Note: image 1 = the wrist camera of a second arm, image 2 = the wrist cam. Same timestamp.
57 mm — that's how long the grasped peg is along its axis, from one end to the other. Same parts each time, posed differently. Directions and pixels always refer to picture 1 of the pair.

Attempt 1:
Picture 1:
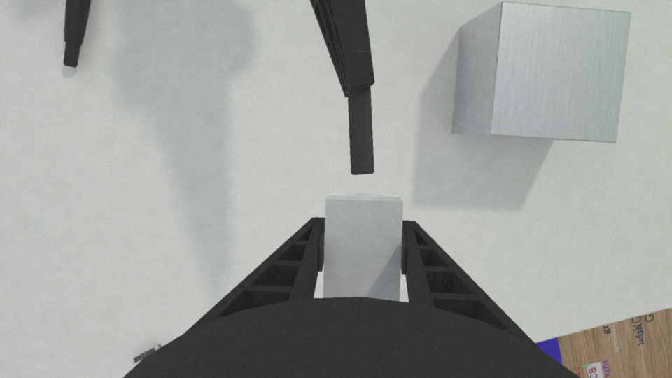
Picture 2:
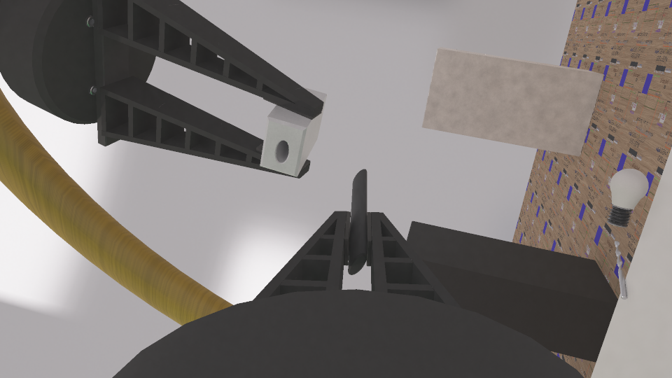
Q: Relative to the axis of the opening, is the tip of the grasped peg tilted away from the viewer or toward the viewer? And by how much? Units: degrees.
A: 8 degrees toward

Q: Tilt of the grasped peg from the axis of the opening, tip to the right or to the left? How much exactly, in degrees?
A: 4 degrees right

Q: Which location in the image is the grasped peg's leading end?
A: (362, 174)

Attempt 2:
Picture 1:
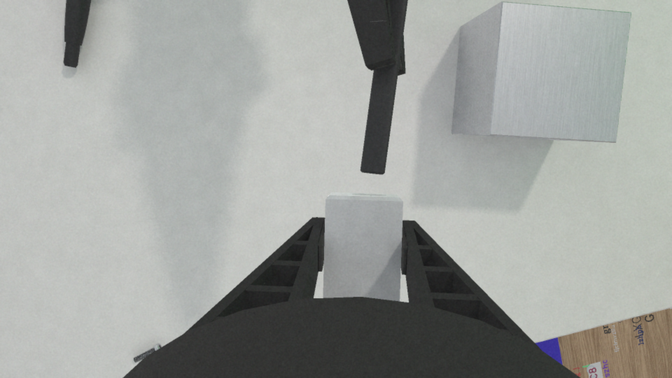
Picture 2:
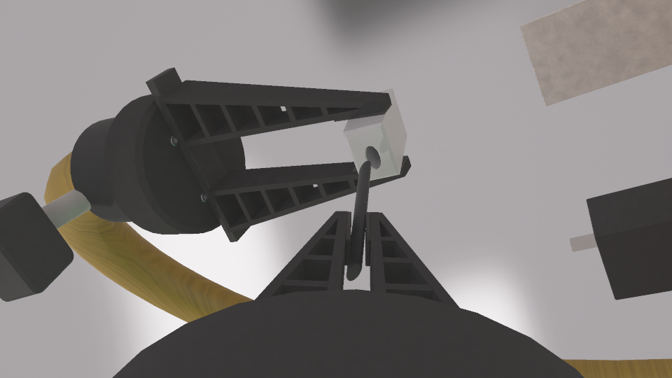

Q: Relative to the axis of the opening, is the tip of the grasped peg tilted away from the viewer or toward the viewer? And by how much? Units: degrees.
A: 3 degrees toward

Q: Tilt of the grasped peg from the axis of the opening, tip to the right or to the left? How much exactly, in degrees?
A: 6 degrees left

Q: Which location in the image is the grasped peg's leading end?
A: (372, 173)

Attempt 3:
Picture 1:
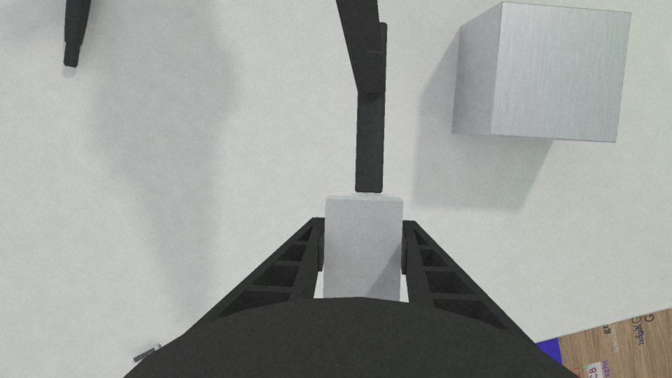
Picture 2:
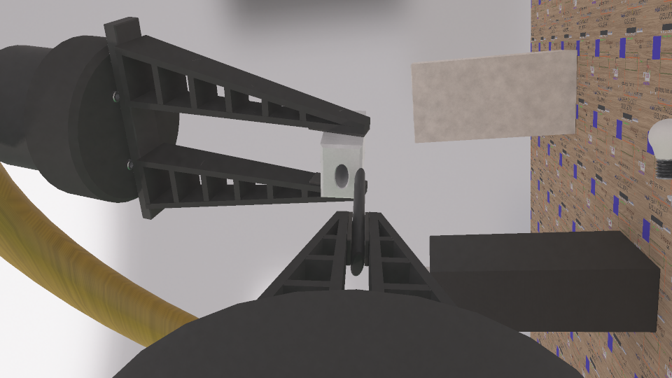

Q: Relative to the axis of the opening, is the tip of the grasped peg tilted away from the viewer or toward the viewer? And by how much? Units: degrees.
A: 2 degrees toward

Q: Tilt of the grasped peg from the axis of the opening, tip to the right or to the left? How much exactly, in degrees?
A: 0 degrees

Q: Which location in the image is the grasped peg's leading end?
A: (368, 192)

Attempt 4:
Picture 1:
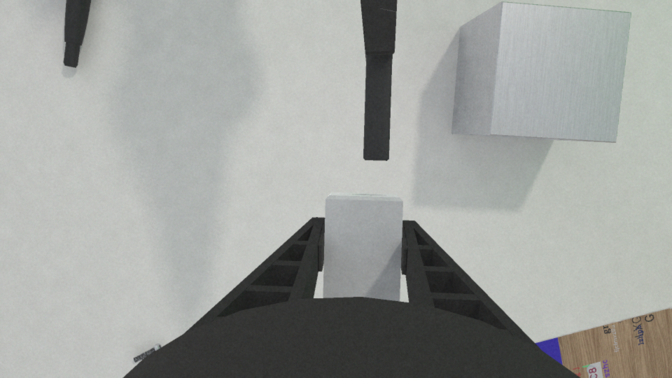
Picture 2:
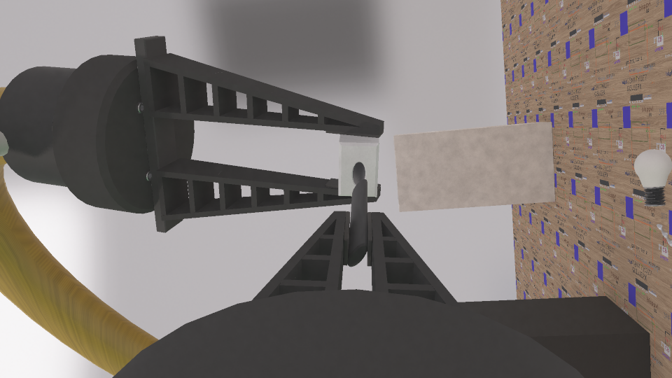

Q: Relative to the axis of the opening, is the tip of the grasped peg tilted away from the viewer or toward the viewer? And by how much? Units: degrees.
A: 0 degrees

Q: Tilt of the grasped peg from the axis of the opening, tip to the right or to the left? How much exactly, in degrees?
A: 0 degrees

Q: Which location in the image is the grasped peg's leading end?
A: (375, 160)

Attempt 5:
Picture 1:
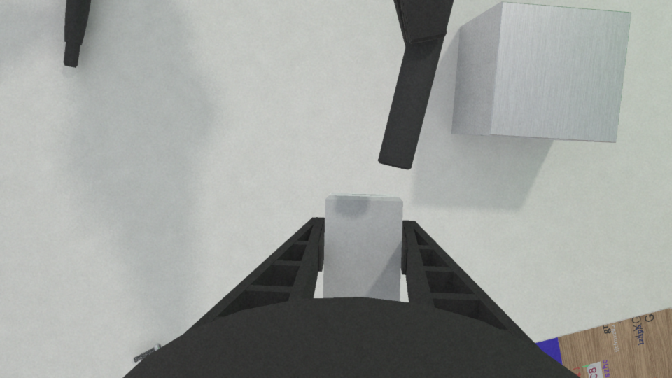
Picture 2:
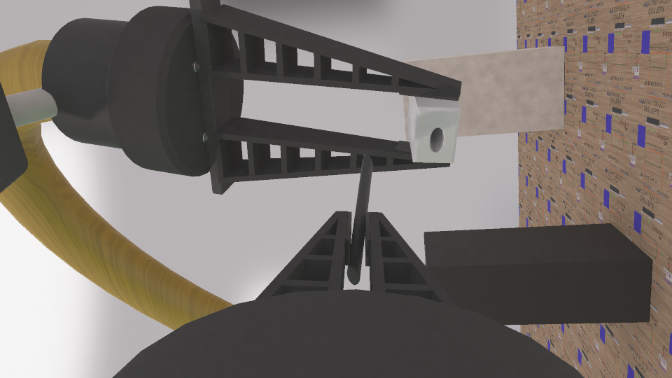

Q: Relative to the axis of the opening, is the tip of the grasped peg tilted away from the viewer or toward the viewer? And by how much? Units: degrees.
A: 4 degrees away

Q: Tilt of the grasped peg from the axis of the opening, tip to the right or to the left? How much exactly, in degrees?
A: 12 degrees left

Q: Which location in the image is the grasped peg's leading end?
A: (394, 166)

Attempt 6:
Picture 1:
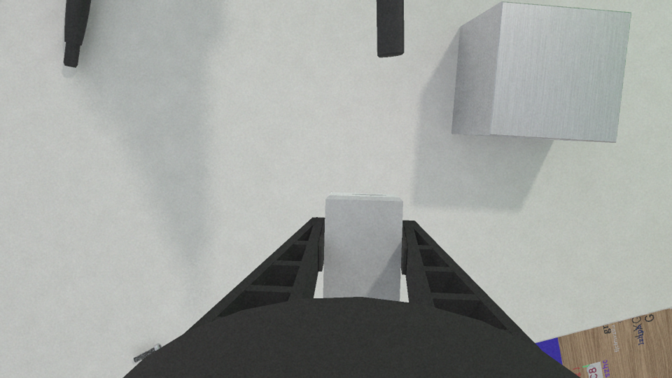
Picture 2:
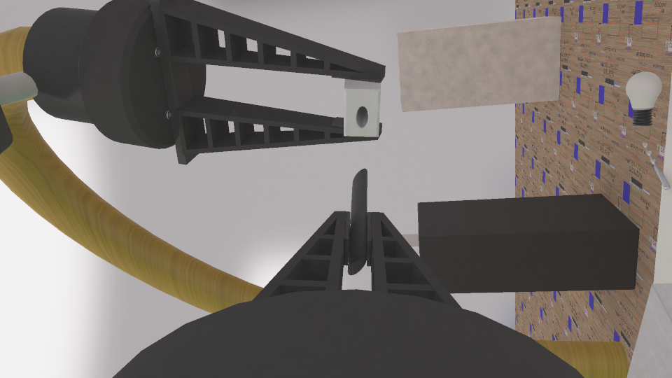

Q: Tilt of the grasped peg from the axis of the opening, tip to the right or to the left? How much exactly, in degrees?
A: 3 degrees right

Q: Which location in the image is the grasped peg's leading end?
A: (390, 56)
